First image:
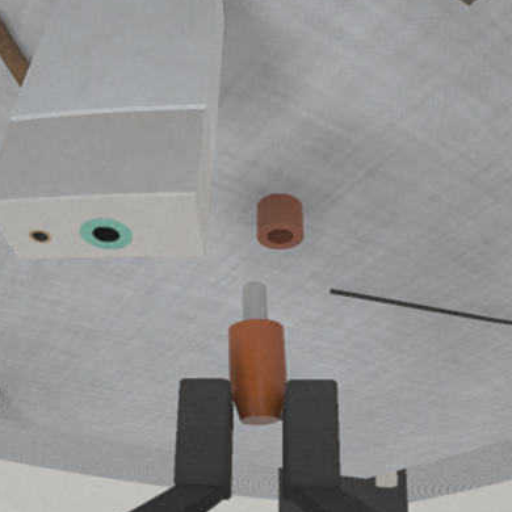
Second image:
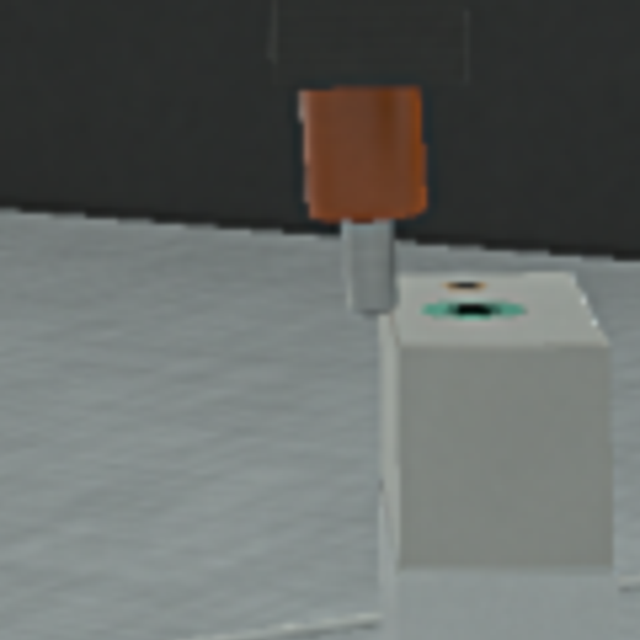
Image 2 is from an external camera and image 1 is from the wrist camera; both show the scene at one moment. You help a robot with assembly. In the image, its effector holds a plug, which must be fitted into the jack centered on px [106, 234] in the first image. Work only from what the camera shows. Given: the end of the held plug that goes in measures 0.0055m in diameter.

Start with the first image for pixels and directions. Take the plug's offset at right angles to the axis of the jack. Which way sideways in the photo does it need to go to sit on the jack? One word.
left
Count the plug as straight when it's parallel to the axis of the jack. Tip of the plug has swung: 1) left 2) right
1
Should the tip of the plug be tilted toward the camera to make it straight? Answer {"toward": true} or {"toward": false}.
{"toward": false}
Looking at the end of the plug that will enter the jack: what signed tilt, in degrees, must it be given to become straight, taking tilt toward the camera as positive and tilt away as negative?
-2°
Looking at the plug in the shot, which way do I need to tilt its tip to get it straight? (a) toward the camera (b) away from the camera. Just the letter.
b
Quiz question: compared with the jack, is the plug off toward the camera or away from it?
Away from it
